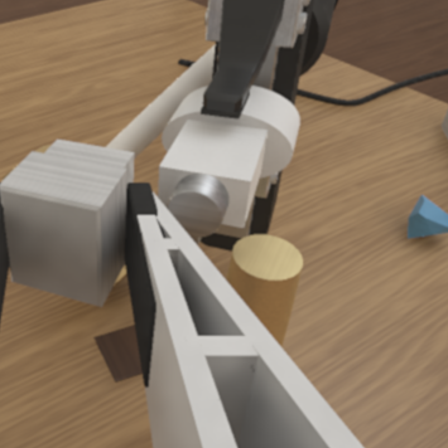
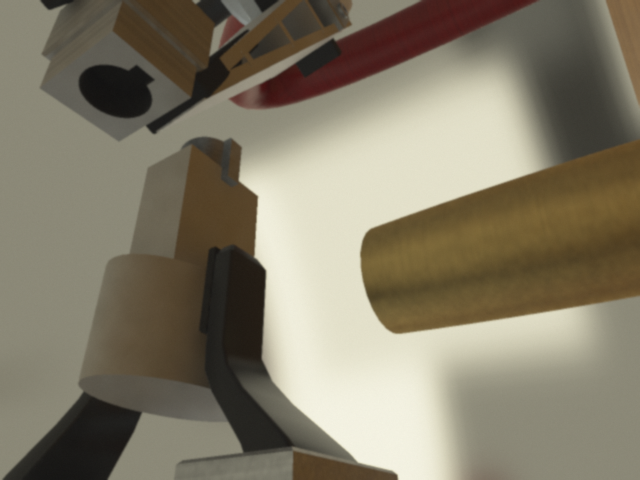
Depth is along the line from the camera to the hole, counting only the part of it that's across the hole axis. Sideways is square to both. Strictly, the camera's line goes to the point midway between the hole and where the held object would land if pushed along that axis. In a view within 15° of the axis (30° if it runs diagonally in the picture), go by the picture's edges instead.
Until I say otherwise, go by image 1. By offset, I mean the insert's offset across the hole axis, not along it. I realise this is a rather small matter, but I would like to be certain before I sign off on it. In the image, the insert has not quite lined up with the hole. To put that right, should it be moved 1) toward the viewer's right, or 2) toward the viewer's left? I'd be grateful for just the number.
2

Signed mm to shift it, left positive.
21.8 mm
